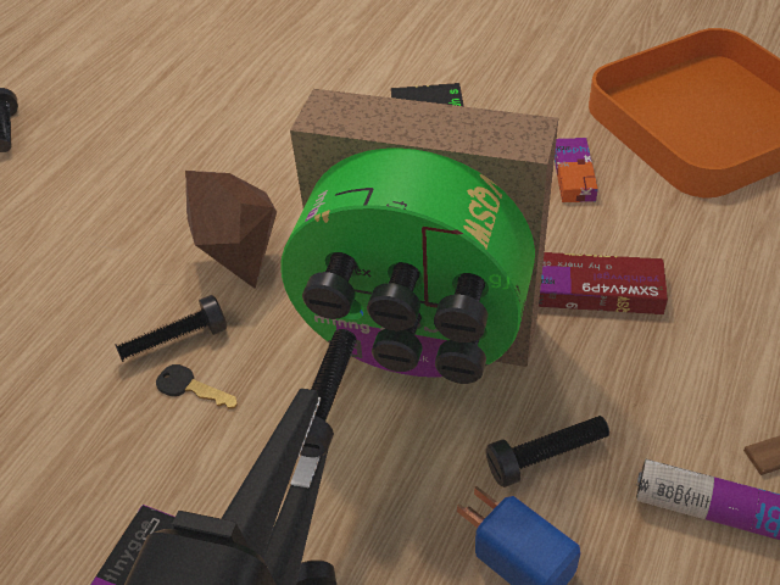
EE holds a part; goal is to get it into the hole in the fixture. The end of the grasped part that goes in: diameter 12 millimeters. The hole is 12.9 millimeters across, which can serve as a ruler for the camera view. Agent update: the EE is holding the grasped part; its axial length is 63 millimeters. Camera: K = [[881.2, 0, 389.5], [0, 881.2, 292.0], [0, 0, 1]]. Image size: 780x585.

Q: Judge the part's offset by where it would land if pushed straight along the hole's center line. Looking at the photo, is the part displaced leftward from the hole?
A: No
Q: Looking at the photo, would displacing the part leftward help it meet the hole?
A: Yes
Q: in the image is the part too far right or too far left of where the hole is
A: too far right
